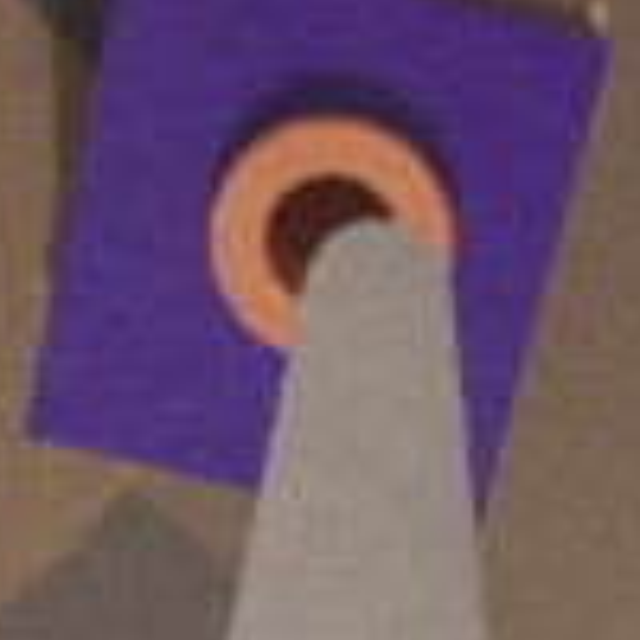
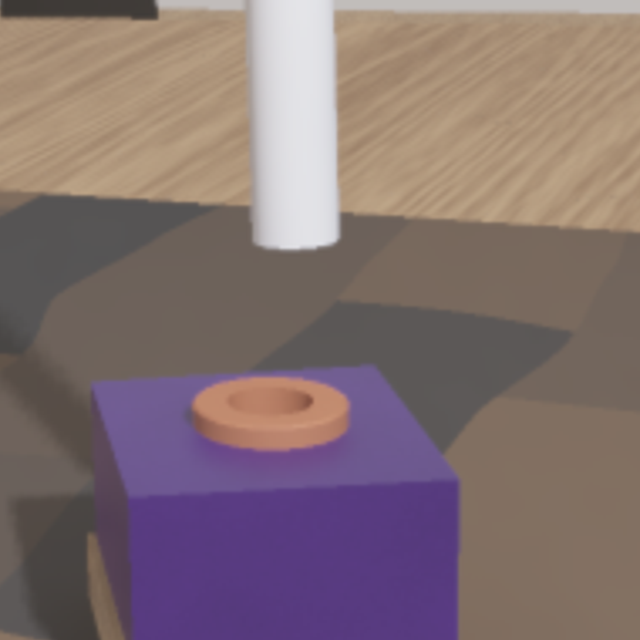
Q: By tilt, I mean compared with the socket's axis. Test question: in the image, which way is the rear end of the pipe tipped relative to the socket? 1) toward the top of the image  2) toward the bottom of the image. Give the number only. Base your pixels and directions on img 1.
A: 1
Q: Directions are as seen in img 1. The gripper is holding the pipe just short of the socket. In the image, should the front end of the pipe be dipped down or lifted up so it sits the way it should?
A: up
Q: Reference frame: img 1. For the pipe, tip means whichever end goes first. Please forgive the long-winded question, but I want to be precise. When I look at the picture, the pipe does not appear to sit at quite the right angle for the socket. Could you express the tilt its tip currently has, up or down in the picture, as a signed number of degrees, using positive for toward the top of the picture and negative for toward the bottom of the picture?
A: -2°
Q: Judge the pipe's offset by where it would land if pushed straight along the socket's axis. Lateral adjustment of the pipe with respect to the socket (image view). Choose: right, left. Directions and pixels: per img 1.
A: Left
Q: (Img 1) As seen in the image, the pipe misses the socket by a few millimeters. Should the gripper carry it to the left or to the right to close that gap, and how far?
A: To the left, 4.4 mm
